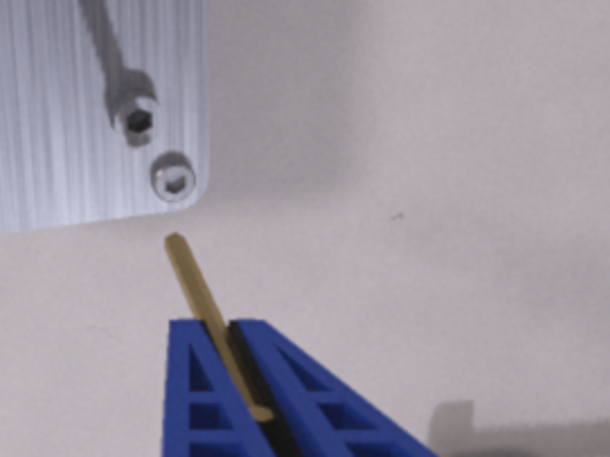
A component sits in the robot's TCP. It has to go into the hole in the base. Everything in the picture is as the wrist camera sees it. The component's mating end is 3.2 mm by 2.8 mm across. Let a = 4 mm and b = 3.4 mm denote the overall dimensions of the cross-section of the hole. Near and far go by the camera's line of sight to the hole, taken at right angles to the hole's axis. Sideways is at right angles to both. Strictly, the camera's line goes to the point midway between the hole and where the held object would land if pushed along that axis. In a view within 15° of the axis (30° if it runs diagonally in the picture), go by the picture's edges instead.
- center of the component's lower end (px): [174, 241]
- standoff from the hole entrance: 9.5 mm
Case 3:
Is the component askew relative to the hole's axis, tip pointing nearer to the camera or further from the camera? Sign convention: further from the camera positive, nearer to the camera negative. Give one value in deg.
7
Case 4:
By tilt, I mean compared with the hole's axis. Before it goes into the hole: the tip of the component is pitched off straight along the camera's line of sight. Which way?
Away from the lens
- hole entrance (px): [139, 122]
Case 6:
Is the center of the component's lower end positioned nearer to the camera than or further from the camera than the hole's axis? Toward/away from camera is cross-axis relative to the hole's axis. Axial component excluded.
further
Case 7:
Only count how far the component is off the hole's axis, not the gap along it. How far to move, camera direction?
14.5 mm toward the camera.
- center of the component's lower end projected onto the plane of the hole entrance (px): [158, 213]
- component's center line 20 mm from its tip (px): [200, 300]
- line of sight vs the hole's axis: 25 deg
